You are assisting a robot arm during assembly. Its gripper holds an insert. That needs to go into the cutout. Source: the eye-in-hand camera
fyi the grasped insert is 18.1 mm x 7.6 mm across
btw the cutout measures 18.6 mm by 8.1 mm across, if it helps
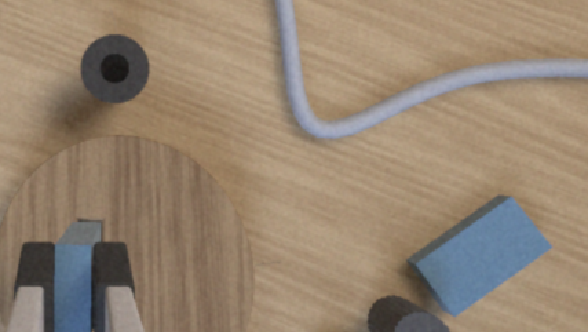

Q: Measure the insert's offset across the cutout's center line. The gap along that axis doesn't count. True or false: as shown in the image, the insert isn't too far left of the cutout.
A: True

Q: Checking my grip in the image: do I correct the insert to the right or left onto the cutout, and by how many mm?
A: Left, 2 mm

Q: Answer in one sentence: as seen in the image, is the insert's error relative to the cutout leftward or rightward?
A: Its error is rightward.

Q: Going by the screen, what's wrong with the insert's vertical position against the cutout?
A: It's high
